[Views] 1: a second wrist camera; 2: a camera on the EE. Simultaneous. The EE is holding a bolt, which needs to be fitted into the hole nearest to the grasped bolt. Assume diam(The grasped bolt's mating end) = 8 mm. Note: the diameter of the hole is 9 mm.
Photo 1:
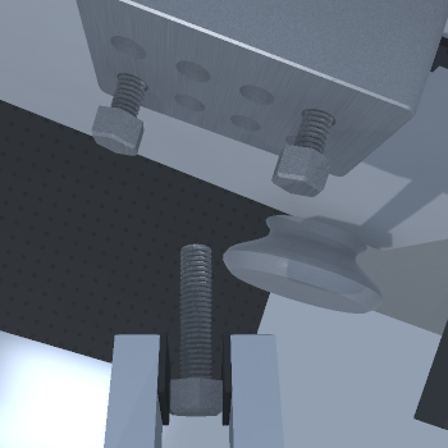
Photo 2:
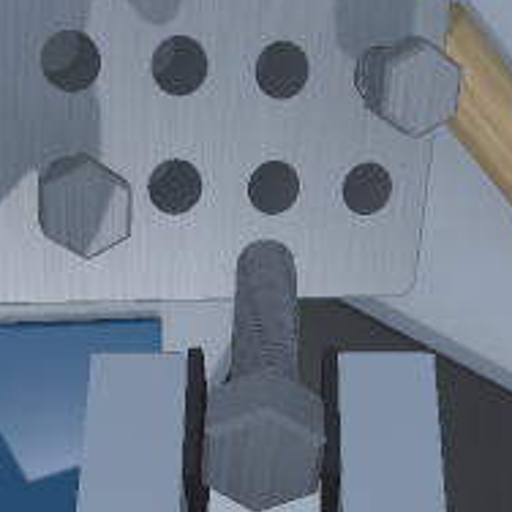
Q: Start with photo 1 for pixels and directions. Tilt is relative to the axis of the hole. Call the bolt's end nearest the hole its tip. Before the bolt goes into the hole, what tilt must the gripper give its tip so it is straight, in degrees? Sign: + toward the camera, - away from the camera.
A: +15°
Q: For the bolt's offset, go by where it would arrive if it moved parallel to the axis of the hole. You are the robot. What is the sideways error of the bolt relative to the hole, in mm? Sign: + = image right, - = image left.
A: -3.0 mm
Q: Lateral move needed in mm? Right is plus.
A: 3.0 mm
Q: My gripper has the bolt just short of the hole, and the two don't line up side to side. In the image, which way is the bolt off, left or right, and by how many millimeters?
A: Left, 3.0 mm
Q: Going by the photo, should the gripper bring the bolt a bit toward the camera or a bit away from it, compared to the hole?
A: A bit away from the camera, 1.3 mm.
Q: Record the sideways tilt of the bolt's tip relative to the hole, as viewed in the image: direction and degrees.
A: Left, 16°
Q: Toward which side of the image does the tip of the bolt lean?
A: Left
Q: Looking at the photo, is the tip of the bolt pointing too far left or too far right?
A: It's pointing too far left.
